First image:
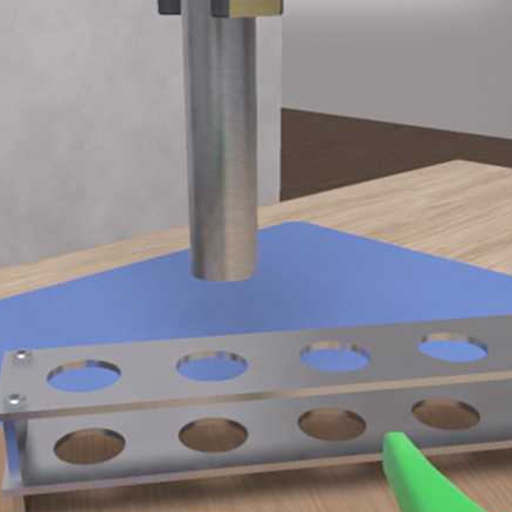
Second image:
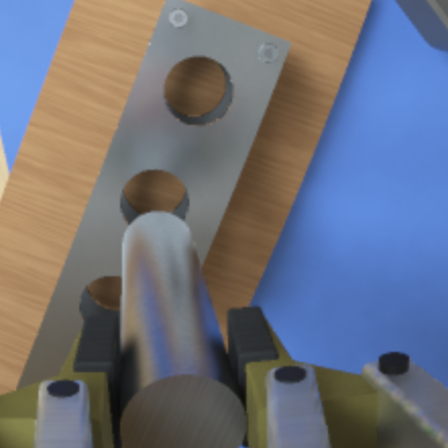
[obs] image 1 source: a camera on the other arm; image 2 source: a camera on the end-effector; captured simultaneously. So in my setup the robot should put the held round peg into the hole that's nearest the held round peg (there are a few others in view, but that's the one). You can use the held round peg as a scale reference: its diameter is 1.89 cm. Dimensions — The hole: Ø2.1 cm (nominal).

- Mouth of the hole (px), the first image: (212, 365)
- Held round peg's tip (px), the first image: (224, 271)
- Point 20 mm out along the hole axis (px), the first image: (210, 300)
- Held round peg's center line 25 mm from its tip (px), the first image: (222, 182)
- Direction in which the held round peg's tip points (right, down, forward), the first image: [0.02, 0.94, 0.34]
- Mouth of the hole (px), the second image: (154, 203)
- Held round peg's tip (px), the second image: (157, 245)
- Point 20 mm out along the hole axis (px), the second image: (154, 220)
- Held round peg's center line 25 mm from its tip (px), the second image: (162, 276)
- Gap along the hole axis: 27.3 mm
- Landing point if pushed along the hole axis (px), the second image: (157, 218)
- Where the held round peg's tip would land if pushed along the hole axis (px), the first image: (225, 360)
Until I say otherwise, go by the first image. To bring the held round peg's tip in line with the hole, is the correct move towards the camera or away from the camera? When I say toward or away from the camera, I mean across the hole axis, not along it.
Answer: Towards
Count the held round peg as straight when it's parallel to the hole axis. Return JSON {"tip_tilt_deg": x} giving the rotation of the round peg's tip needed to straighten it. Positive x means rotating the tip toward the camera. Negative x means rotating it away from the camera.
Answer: {"tip_tilt_deg": -2}
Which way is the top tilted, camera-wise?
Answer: Away from the camera.
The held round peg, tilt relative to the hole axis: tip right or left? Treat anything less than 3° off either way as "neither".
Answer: neither
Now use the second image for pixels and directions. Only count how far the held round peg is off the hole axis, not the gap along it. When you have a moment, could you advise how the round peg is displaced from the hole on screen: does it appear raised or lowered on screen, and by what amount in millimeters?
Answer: Lowered, 5.0 mm
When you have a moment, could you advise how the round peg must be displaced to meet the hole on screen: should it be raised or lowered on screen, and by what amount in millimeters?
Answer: Raised, 5.0 mm
